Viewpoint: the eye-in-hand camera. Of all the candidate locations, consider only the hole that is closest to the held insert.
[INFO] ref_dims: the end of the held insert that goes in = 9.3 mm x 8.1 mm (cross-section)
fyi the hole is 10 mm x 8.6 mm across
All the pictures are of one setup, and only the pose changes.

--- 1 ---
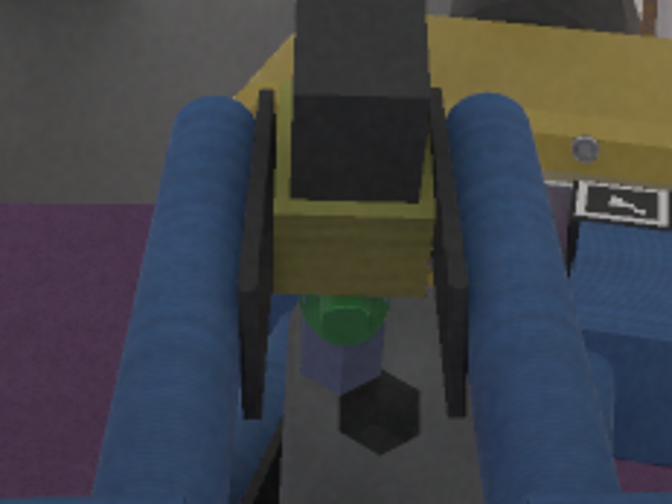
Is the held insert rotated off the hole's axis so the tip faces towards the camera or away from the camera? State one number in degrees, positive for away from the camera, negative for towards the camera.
0.5
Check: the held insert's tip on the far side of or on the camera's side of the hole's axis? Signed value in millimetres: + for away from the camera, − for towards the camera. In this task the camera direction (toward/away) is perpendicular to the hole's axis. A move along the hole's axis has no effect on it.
-0.5
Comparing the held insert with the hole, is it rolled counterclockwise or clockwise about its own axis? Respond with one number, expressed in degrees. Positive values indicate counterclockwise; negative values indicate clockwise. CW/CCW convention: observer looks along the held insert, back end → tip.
0.7
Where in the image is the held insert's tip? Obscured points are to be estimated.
(340, 355)

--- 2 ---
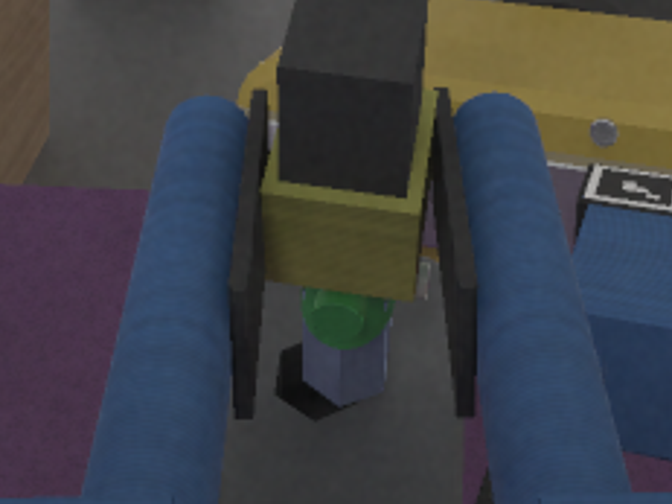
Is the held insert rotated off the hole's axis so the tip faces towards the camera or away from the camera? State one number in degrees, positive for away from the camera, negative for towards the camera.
-3.1
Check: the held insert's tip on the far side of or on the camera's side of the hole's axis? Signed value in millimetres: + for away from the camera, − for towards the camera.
-1.1
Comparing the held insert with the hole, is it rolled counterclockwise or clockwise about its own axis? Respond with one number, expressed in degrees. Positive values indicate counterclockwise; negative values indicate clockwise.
-4.3
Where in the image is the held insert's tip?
(346, 367)
